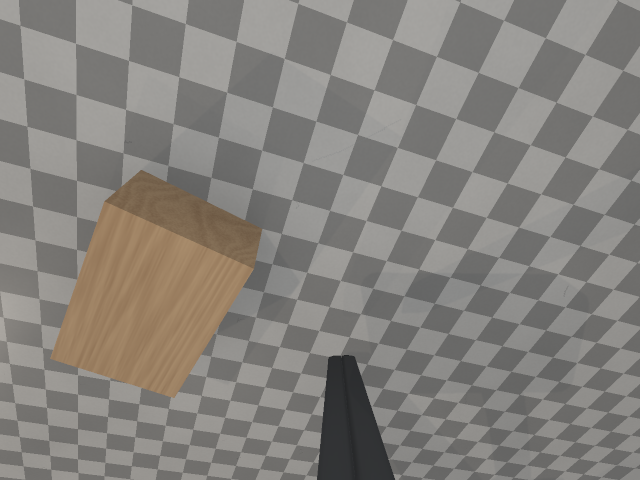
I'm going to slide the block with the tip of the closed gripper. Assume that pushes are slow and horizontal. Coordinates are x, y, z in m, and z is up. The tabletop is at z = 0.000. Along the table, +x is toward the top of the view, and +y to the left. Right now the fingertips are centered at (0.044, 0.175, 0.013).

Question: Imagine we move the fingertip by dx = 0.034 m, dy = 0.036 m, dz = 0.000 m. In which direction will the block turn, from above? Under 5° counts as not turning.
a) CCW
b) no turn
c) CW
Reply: a
